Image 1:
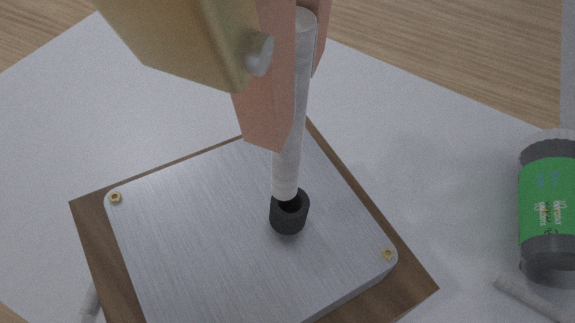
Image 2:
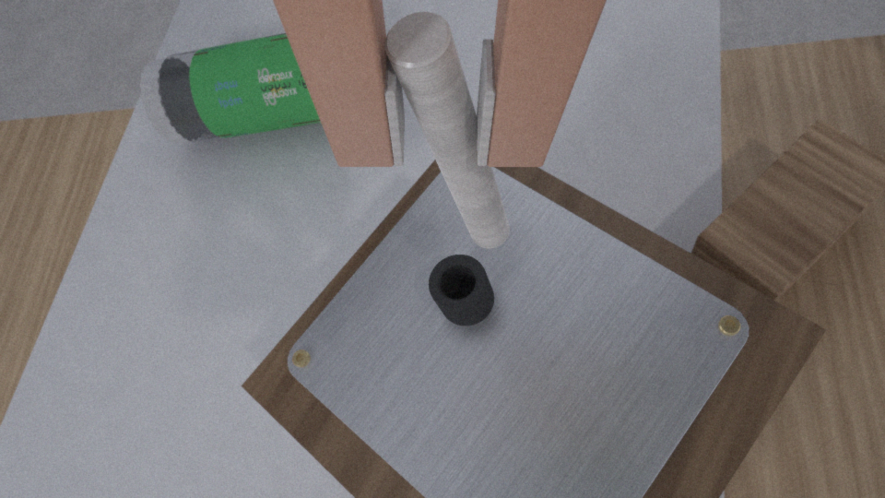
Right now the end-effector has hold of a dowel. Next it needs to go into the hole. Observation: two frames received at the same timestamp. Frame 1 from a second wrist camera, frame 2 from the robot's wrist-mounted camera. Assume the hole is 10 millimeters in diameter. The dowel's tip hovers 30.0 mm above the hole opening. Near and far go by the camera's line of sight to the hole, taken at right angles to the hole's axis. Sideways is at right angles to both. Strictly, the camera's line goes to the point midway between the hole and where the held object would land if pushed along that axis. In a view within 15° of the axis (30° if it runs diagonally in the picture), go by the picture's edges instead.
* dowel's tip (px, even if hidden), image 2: (490, 230)
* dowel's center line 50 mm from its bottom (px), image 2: (442, 103)
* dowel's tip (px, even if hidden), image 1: (284, 189)
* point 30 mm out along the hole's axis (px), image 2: (432, 235)

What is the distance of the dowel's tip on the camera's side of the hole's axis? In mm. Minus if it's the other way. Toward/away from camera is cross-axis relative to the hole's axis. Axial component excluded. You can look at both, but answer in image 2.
4.8

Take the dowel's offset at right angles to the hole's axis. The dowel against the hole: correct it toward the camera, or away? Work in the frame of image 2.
away
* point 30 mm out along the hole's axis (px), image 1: (297, 160)

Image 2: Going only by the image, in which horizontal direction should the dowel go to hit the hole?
Leftward

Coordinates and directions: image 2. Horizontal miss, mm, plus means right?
12.4 mm

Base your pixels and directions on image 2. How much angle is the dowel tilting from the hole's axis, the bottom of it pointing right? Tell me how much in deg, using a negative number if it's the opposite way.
1

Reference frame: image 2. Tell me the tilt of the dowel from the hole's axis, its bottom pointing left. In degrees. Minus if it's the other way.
-1
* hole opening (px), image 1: (290, 201)
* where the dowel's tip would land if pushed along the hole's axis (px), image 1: (278, 228)

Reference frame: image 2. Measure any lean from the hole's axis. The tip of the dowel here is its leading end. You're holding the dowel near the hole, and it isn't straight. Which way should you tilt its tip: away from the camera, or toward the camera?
toward

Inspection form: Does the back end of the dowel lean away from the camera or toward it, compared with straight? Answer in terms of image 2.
The back end leans 2° toward the camera.
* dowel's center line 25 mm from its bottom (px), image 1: (287, 142)
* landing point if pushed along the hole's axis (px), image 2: (505, 278)
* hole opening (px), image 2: (457, 281)
